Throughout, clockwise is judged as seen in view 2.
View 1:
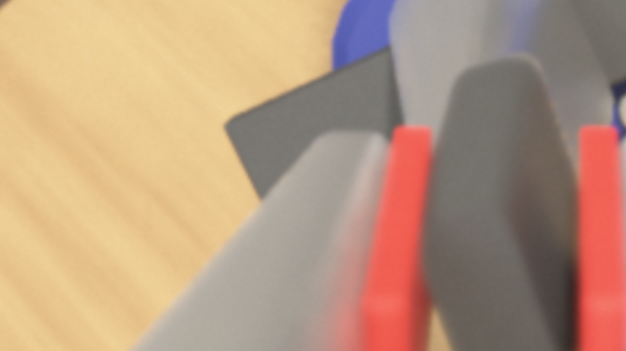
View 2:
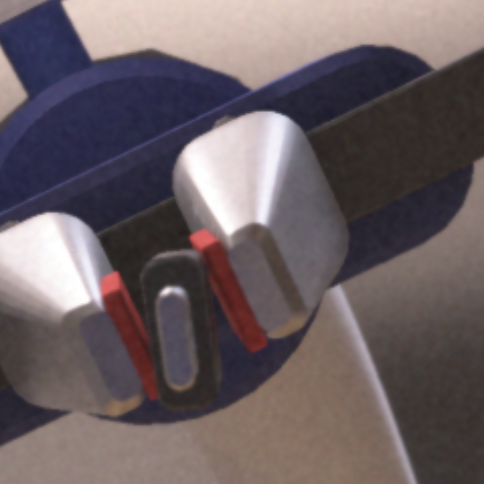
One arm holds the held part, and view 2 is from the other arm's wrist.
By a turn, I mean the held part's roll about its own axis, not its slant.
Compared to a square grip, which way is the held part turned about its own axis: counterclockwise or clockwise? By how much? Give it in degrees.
18 deg clockwise

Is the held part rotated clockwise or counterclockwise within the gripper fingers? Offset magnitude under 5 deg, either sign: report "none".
clockwise
